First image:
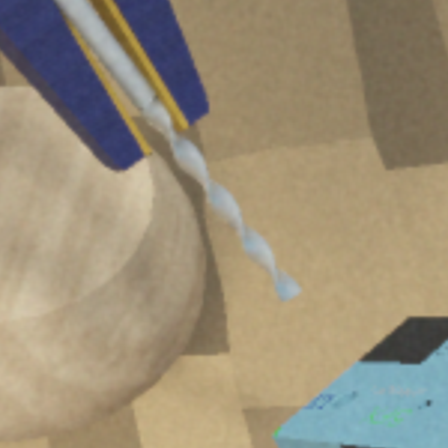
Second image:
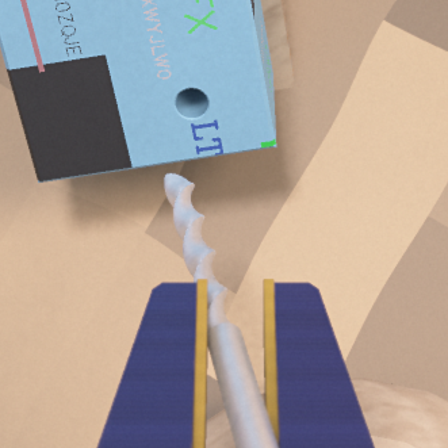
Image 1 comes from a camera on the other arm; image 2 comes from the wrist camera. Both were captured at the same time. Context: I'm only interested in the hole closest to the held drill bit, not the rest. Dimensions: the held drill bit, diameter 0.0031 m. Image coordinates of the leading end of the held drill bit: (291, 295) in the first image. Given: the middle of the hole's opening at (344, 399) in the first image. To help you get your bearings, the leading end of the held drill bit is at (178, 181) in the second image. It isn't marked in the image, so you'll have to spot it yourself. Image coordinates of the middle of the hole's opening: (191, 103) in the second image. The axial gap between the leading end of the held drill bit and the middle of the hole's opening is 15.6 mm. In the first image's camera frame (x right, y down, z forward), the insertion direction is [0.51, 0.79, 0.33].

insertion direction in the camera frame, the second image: [-0.01, -0.57, 0.82]
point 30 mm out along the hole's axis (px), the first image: (234, 206)
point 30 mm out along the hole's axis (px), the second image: (184, 247)
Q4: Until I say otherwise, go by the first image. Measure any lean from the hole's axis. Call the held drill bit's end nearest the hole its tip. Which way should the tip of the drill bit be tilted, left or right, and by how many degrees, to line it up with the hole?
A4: Left, 6 degrees
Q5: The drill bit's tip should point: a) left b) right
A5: a
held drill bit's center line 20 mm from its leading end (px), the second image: (204, 269)
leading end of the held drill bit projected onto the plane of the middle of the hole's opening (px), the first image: (347, 393)
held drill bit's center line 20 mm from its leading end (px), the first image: (204, 179)
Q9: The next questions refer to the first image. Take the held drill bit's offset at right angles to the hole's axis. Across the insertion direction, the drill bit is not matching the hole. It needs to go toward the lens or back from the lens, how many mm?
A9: Toward the lens, 1.3 mm.
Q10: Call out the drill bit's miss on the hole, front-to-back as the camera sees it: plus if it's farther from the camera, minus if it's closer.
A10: +1.3 mm
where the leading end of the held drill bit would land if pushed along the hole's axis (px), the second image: (182, 112)
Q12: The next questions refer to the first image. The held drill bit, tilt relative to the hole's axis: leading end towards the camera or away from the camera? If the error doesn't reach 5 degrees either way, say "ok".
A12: away
